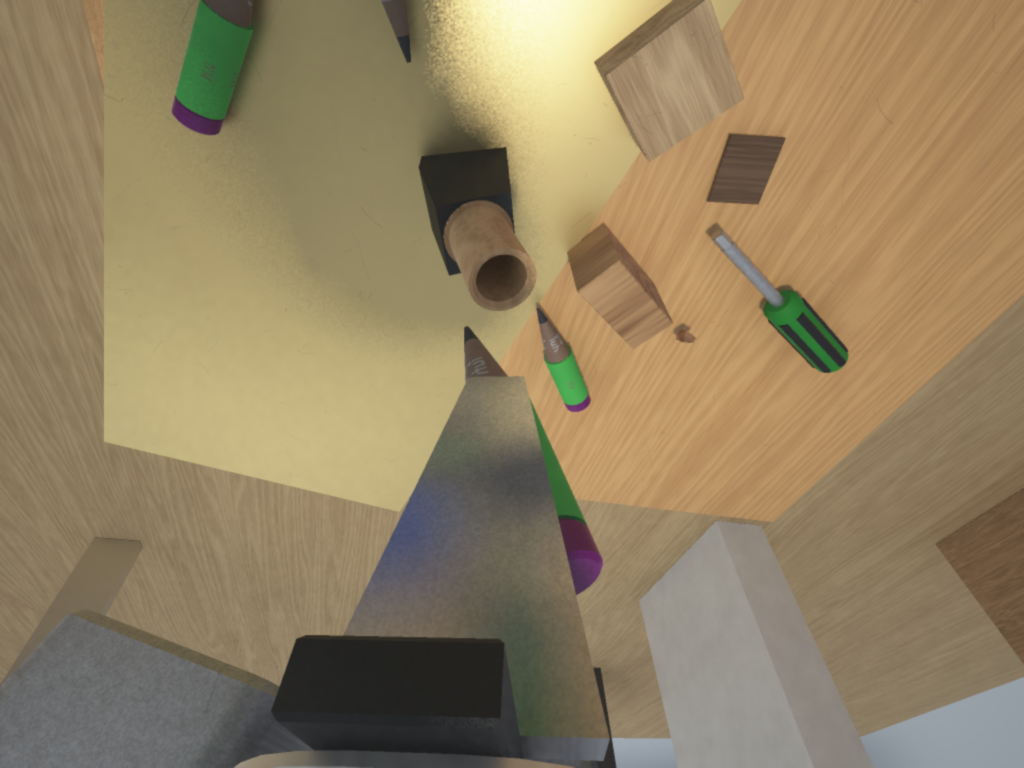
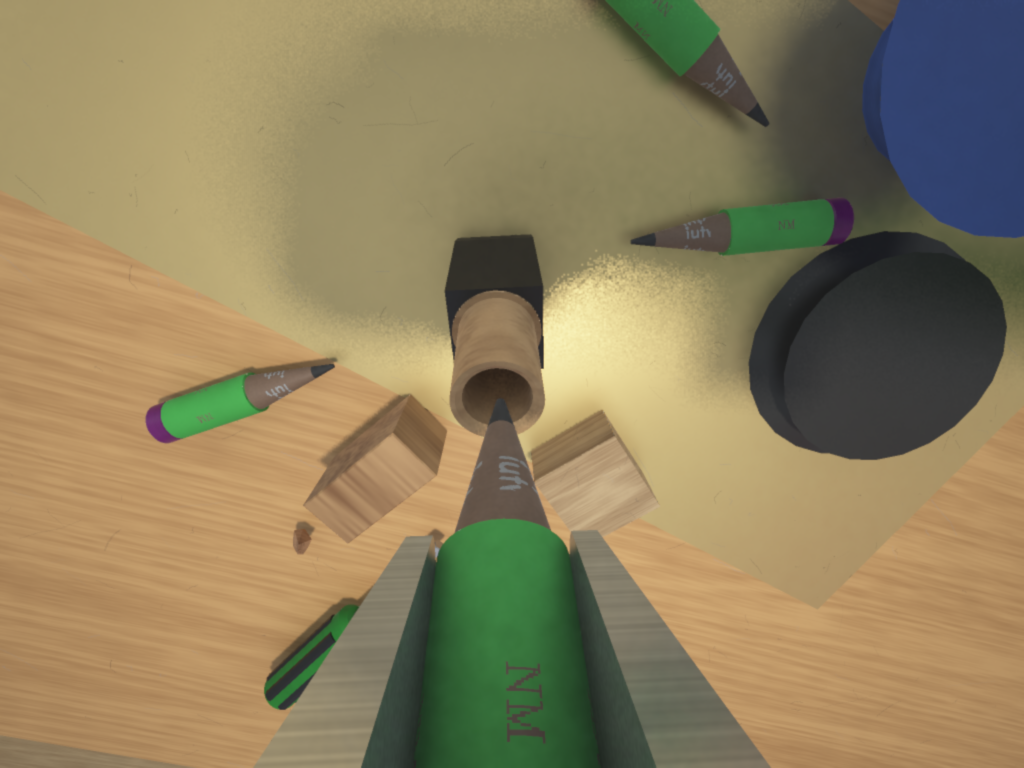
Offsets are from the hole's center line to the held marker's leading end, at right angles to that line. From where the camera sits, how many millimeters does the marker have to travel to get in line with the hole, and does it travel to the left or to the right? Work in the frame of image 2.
0.7 mm, to the left

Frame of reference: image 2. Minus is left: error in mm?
0.7 mm

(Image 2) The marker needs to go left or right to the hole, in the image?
Left

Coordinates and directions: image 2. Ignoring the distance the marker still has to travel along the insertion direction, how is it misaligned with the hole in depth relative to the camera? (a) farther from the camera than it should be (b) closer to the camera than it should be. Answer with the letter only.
b

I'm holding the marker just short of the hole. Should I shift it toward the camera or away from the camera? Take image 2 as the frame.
I should shift it away from the camera.
